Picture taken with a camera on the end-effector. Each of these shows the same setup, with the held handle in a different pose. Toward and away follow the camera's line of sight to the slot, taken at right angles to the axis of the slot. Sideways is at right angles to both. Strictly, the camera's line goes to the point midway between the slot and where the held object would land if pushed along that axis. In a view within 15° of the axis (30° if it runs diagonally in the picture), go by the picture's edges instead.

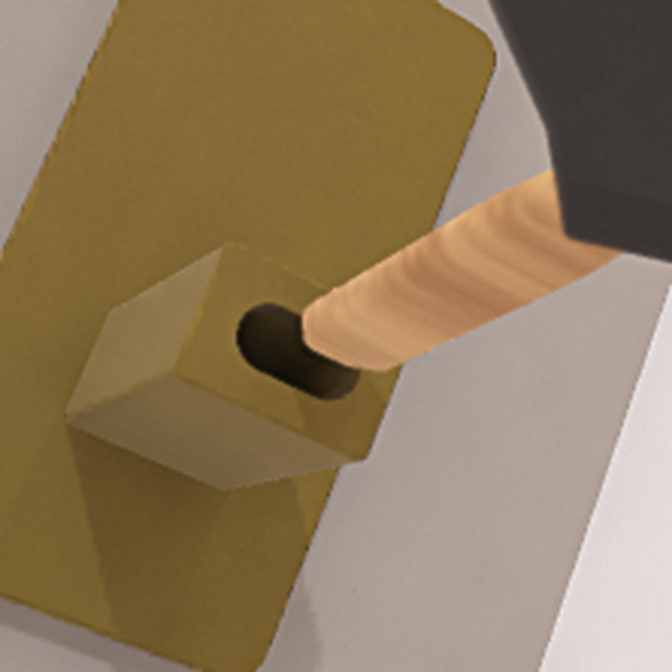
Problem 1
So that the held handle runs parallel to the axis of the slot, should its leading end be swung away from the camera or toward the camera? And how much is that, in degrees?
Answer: 3° away
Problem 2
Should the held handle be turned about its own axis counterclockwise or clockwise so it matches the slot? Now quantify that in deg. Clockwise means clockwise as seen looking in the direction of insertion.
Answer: 0°
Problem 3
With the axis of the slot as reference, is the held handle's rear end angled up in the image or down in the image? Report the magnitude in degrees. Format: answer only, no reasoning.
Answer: 3° up
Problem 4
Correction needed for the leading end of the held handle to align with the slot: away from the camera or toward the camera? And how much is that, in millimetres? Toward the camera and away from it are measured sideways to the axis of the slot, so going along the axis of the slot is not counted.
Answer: 2.4 mm toward
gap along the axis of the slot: 1.6 mm

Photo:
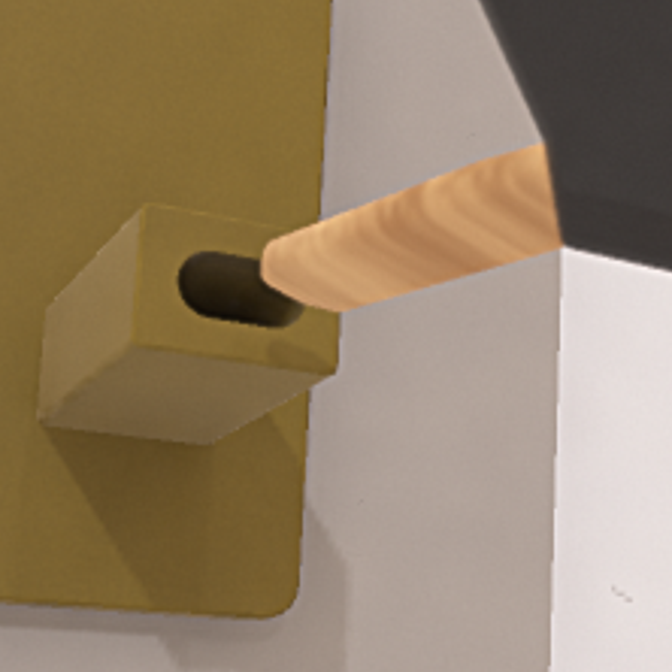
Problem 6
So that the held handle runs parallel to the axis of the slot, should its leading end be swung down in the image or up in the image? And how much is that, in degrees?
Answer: 4° down
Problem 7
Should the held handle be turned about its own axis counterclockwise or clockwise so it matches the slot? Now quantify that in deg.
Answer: 17° counterclockwise
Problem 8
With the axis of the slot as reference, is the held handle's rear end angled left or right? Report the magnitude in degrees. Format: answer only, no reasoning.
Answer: 7° right
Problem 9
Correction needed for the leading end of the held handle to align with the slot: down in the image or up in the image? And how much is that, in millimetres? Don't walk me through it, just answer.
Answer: 1.0 mm up
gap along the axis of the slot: 7.6 mm

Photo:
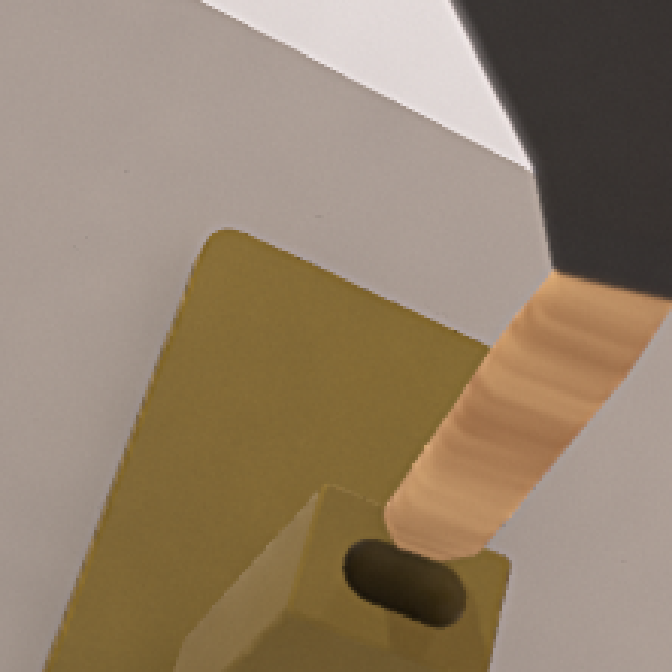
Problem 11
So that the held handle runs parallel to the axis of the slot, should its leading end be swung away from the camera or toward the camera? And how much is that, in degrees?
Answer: 7° toward
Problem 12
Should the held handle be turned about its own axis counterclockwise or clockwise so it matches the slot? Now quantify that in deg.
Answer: 1° clockwise
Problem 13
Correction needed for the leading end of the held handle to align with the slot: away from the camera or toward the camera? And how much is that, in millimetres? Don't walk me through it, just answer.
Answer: 3.4 mm toward
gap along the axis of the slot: 1.1 mm

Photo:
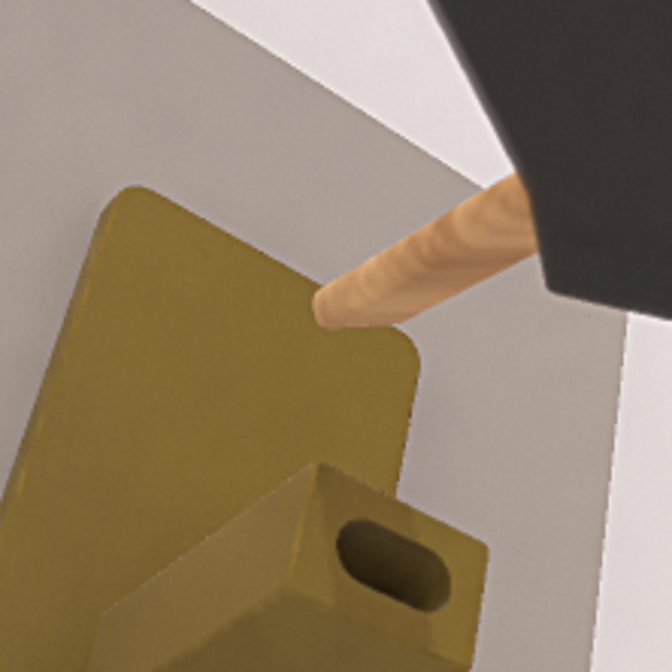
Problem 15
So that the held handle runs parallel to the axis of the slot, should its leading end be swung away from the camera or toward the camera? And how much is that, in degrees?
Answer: 17° toward
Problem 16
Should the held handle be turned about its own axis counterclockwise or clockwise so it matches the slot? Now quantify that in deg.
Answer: 29° clockwise
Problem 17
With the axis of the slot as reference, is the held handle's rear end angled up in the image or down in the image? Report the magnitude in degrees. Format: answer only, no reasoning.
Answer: 6° down
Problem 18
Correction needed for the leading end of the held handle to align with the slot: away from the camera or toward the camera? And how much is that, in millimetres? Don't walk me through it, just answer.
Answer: 11.9 mm toward
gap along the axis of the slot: 0.9 mm

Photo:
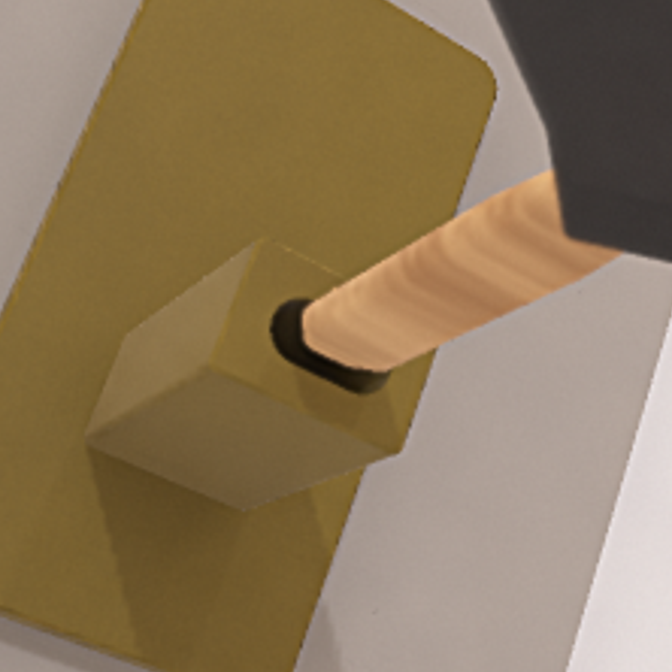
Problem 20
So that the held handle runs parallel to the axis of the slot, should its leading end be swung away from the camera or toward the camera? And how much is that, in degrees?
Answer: 0°
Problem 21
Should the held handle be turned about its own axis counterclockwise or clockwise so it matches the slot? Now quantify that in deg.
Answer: 0°
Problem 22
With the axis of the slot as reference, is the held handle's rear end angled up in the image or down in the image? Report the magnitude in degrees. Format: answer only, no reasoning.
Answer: 0°
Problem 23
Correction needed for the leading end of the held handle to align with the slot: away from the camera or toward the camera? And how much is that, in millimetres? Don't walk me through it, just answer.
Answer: 0.0 mm
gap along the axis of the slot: 0.2 mm

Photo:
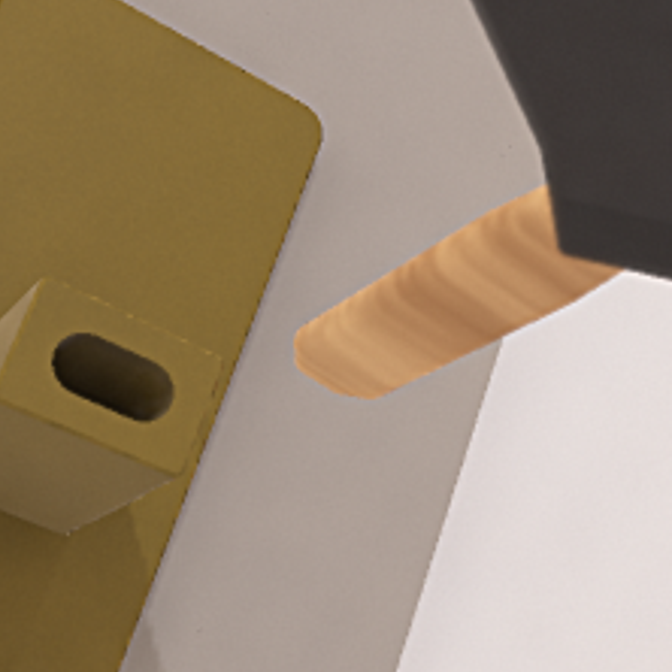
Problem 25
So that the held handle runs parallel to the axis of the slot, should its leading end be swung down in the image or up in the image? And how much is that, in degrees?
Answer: 0°
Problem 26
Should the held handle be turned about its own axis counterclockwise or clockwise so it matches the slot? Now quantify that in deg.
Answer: 7° counterclockwise
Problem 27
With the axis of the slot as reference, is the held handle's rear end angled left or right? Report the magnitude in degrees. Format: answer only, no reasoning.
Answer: 0°
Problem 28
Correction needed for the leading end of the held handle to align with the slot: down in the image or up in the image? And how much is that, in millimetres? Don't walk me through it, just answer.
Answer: 2.8 mm up
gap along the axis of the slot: 22.9 mm

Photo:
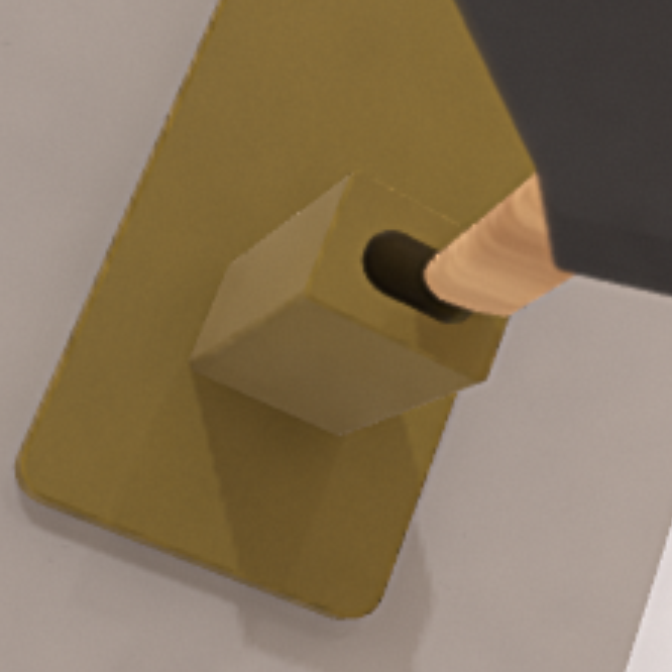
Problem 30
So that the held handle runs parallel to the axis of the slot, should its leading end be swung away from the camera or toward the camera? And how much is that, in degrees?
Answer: 8° toward
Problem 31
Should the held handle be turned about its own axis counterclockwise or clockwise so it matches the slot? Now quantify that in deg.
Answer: 6° clockwise
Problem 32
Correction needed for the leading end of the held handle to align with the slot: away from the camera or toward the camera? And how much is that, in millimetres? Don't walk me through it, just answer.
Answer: 2.4 mm toward
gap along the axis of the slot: 0.9 mm
